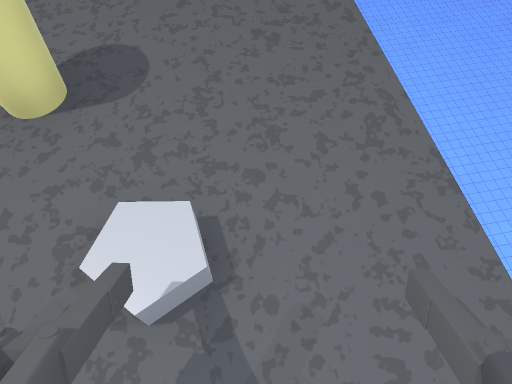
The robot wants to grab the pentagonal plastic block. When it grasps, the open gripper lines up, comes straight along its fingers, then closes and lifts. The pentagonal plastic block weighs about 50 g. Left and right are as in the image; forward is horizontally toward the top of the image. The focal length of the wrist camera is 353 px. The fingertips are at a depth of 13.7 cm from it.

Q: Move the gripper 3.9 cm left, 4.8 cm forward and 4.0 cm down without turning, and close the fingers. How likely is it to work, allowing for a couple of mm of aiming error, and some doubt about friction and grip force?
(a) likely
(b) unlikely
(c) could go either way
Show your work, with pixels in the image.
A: Open fingertips: [102, 216] and [292, 219]
Their height above the table: 0.8 cm
Way in: clear.
The fingers overlap it by 3.0 cm from their tips.
Width at the pads: 5.5 cm
Once gripped, the pads press on it about 30° from head-on.
Weight: about 50 g
Center of mass: [152, 255]
The pads can hold that.
Answer: a
